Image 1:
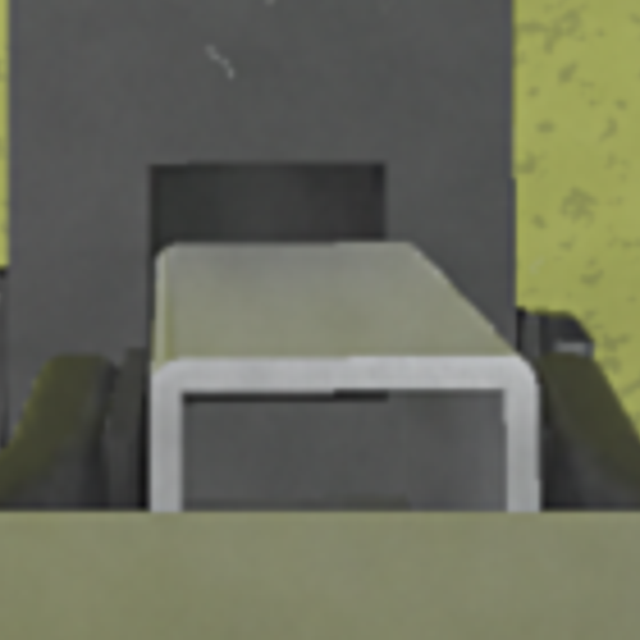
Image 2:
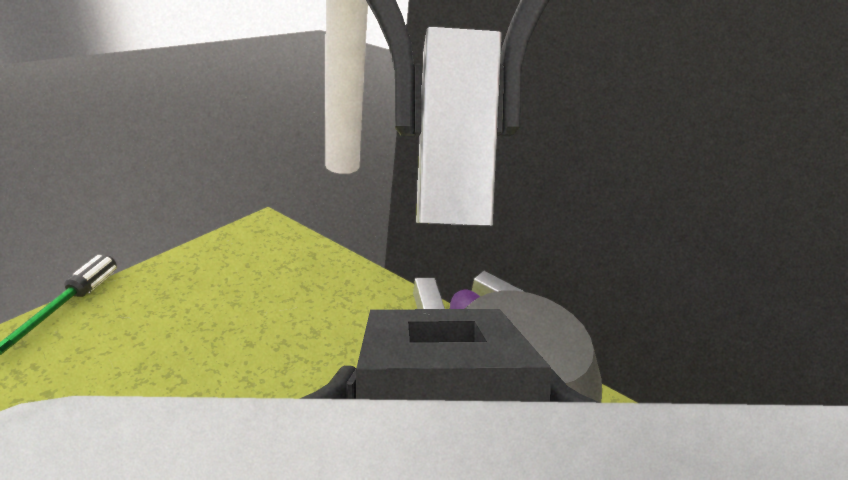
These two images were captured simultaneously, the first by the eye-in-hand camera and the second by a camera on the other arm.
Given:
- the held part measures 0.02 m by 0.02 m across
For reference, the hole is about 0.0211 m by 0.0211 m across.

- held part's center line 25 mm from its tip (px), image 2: (455, 136)
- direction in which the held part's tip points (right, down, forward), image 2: [-0.04, 1.00, 0.03]
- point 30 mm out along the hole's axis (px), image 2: (446, 229)

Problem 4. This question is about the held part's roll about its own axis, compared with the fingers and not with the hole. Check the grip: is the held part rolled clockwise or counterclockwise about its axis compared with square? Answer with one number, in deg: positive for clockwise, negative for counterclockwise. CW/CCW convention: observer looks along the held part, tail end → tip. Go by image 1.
0

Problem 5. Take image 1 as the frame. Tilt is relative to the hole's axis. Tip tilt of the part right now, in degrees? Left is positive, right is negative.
+2°

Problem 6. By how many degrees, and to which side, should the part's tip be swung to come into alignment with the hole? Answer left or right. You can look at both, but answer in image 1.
2 degrees, right
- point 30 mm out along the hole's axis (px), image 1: (270, 364)
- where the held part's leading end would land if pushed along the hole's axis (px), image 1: (285, 292)
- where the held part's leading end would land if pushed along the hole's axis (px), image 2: (450, 331)
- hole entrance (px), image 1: (267, 282)
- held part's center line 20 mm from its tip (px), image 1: (308, 435)

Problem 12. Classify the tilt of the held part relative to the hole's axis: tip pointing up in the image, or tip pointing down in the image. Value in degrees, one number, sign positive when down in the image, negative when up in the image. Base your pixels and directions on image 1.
4

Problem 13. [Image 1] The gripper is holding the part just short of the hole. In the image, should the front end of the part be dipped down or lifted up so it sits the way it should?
up

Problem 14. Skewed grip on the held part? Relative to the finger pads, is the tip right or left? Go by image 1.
left
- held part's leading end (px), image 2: (452, 223)
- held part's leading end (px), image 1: (291, 380)
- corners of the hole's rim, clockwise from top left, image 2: (408, 321), (474, 321), (487, 341), (409, 342)

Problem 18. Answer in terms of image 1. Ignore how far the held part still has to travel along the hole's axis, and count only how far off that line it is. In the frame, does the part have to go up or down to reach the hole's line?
It has to go up in the frame.
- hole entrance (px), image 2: (444, 330)

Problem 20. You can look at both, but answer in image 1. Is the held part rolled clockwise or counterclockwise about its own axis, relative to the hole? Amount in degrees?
0°
